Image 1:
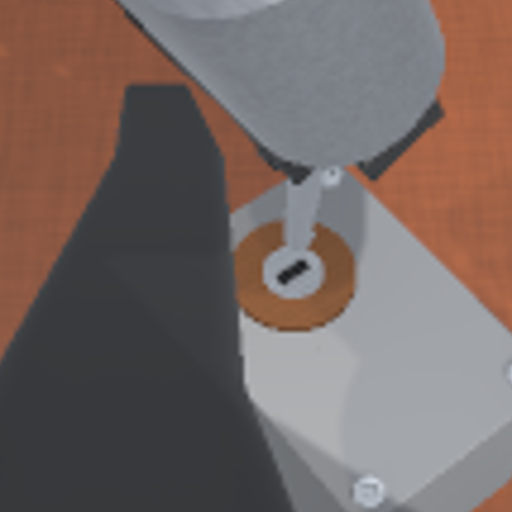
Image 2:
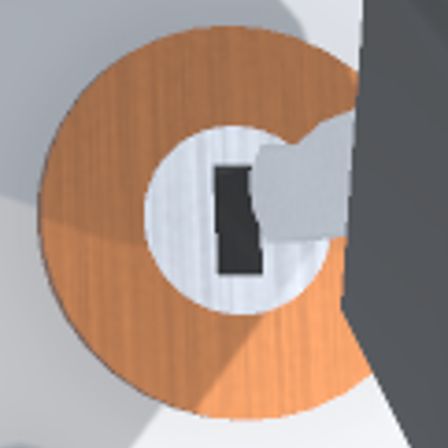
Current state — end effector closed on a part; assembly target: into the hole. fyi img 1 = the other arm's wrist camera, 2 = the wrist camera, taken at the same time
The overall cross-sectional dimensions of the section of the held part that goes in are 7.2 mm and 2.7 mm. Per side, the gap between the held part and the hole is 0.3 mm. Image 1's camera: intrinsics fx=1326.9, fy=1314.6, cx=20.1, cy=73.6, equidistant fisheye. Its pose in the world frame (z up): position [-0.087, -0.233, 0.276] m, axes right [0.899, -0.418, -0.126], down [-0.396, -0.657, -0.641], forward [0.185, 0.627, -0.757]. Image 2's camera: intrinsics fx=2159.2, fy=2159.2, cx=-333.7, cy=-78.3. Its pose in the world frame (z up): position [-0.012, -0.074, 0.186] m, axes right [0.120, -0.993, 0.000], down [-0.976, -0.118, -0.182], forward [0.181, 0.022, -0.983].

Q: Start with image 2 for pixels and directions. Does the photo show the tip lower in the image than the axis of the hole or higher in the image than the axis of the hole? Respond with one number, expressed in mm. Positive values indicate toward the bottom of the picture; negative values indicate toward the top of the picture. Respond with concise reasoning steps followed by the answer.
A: Tip at (270, 188), hole at (237, 219)
Gap along the axis ≈ 9.3 mm
Pushed straight in, it lands at (234, 196)
Its miss has a component of 23.4 px toward the top of the picture
Scale that way ≈ 14.3 px/mm
Offset = 23.4 / 14.3 = 1.6 mm
Answer: -1.6
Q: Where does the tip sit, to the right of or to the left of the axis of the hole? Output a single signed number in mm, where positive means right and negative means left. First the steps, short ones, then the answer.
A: Tip at (270, 188), hole at (237, 219)
Gap along the axis ≈ 9.3 mm
Pushed straight in, it lands at (234, 196)
Its miss has a component of 1.6 px left
Scale that way ≈ 14.18 px/mm
Offset = 1.6 / 14.18 = 0.1 mm
Answer: -0.1
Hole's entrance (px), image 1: (293, 272)
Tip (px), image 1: (300, 244)
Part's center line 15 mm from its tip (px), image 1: (304, 204)
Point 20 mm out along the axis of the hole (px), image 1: (297, 220)
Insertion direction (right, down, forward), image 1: [0.13, 0.64, 0.76]
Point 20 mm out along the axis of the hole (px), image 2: (322, 204)
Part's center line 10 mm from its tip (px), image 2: (315, 178)
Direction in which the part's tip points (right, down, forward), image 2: [0.00, 0.18, 0.98]
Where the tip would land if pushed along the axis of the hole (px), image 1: (298, 267)
